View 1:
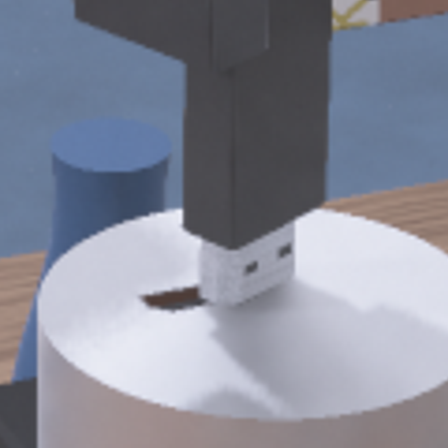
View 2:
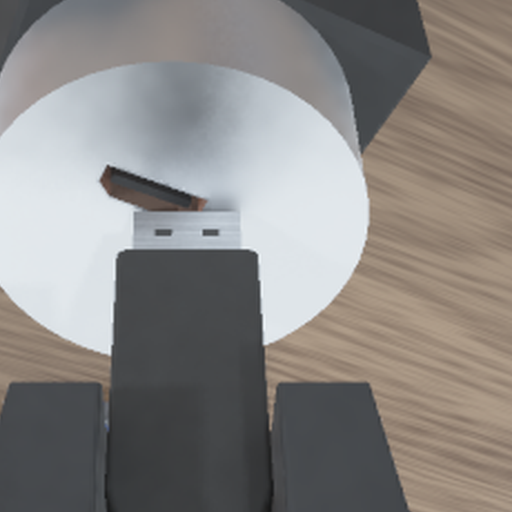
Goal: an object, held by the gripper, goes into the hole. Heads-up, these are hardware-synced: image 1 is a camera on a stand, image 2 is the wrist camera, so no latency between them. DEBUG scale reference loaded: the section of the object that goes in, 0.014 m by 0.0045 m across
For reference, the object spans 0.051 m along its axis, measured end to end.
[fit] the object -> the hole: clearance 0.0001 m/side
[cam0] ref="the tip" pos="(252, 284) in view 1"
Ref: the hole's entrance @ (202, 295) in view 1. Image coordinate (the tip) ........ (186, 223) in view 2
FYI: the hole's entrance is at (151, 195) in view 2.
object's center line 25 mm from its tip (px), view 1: (257, 98)
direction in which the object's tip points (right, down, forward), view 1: [0.05, 0.91, 0.41]
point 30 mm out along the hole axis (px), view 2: (147, 370)
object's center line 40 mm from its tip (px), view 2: (188, 469)
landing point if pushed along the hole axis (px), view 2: (186, 218)
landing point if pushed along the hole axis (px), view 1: (252, 292)

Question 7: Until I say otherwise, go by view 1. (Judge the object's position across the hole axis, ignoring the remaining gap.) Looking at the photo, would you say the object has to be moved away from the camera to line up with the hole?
No

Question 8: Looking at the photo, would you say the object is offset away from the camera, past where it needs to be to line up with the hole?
Yes

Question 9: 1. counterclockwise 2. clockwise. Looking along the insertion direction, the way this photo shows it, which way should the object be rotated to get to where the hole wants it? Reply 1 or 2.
2

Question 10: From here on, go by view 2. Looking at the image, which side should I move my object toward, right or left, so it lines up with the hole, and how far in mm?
Left, 4.8 mm

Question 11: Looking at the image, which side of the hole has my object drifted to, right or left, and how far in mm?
Right, 4.8 mm
